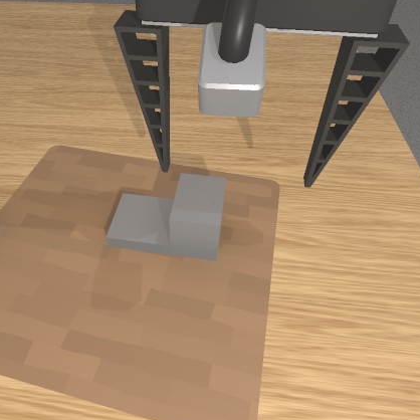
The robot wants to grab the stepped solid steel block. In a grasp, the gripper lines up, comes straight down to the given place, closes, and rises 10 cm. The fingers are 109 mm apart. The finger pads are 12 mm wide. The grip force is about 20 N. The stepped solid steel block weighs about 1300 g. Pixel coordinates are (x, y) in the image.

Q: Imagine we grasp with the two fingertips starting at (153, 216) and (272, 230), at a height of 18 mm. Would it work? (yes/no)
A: yes
